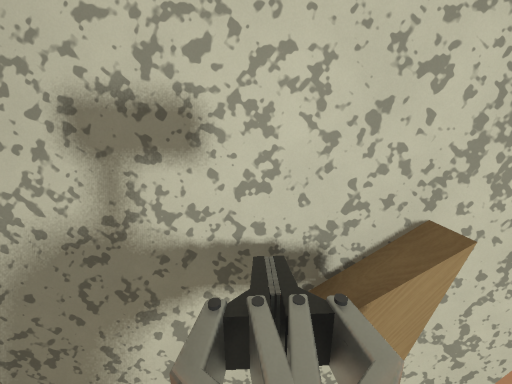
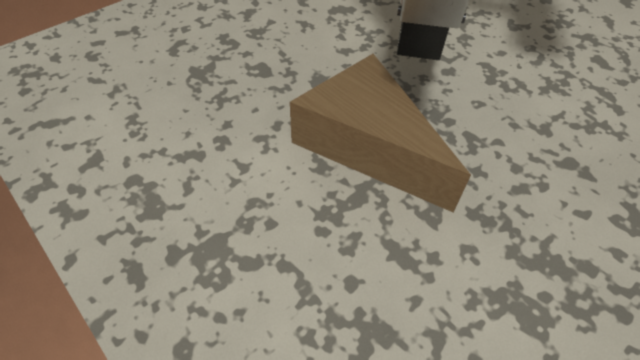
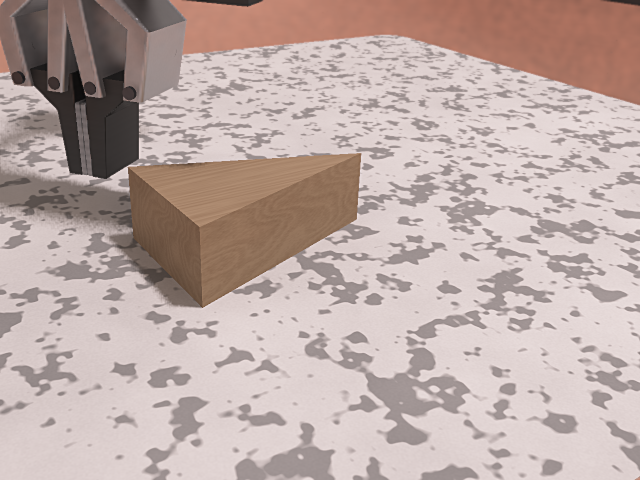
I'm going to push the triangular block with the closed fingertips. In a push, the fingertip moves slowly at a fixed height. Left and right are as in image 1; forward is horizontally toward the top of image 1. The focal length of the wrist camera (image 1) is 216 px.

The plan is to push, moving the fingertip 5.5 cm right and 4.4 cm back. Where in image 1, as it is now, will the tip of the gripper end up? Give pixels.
(362, 339)

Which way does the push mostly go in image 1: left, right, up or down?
right

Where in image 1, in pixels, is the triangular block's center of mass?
(379, 300)

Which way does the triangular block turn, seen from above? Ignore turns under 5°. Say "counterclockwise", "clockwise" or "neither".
counterclockwise

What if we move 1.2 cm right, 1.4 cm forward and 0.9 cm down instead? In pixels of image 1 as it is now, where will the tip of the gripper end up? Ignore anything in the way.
(288, 243)

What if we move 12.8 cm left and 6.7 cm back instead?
(45, 383)

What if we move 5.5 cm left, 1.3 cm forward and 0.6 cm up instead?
(153, 262)
